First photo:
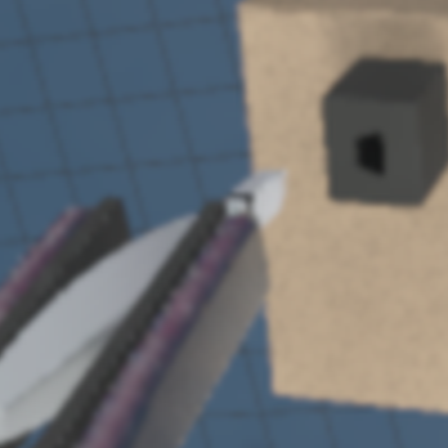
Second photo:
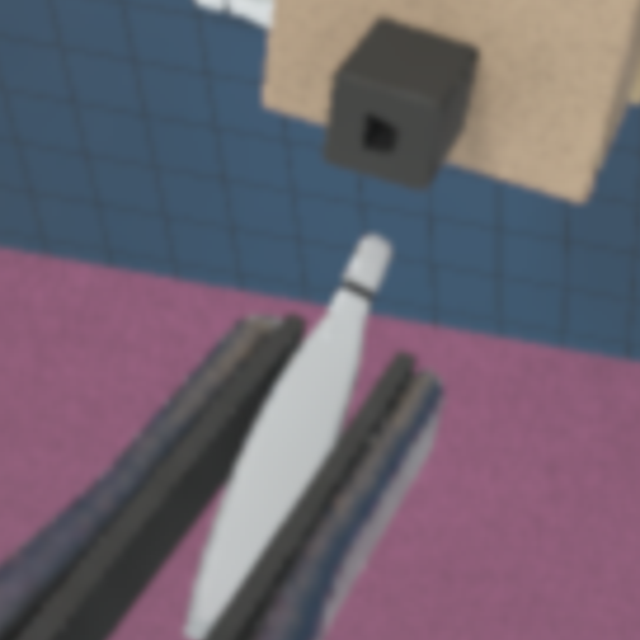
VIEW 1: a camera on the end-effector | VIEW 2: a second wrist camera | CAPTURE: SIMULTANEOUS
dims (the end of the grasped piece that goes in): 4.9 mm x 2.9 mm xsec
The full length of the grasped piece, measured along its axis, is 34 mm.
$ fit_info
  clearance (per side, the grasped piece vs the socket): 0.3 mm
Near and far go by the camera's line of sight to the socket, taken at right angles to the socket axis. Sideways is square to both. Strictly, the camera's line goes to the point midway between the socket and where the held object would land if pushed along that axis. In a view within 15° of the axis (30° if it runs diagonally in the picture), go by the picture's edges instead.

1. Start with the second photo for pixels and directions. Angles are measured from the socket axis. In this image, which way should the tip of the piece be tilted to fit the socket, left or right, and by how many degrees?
Right, 8 degrees
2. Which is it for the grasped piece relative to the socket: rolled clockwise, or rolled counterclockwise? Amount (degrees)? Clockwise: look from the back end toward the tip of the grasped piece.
Can't tell exactly from this view: somewhere between 14 degrees clockwise and 14 degrees counterclockwise. I'd look again from closer, or from another side.
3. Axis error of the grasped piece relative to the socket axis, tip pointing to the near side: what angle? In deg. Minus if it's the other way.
0
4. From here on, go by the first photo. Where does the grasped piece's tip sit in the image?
(276, 182)
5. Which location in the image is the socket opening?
(370, 153)
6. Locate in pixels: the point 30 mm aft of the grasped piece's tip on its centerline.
(27, 385)
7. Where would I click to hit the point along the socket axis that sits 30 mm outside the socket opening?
(213, 344)
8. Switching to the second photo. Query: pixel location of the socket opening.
(380, 135)
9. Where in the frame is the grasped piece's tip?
(376, 247)
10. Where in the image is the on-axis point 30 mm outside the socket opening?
(202, 395)
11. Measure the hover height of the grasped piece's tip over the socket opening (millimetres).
10.6 mm
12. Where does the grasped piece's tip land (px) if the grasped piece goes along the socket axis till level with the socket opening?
(424, 168)
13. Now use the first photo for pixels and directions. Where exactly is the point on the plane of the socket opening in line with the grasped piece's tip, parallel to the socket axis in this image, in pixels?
(326, 128)
